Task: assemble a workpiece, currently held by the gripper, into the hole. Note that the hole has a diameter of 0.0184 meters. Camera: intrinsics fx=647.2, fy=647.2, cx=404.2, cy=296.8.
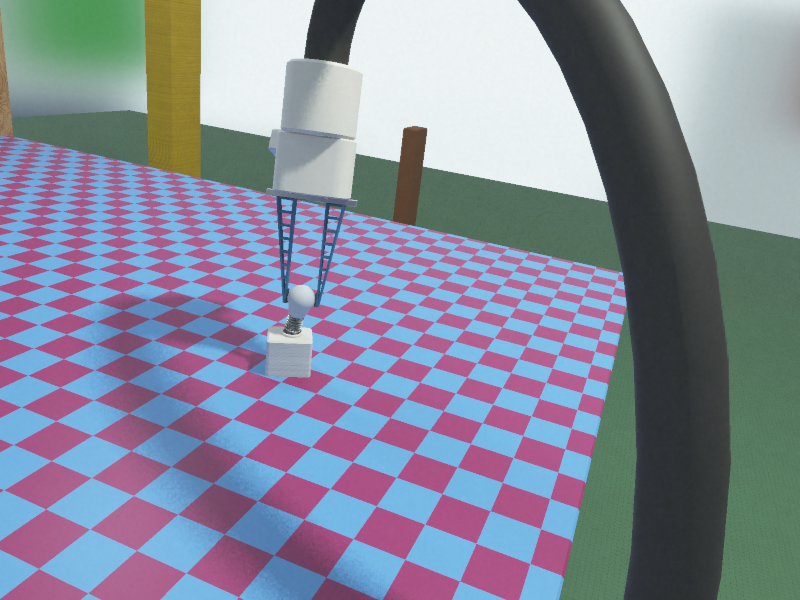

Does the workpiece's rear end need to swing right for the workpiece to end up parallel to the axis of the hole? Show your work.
Leading end at (292, 329)
30 mm back along its center line: (300, 302)
If it were straight, that would be at (293, 302)
The difference has a component of 6.2 px right
At about 1.01 px/mm, that's 6.2 / 1.01 = 6.1 mm
Its rear end leans asin(6.1 / 30) = 12° that way, so its leading end points left
Final answer: no
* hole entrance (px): (292, 330)
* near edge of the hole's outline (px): (291, 334)
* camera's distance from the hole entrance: 66.9 cm
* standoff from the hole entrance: 1.7 mm
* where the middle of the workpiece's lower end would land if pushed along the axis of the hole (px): (292, 330)
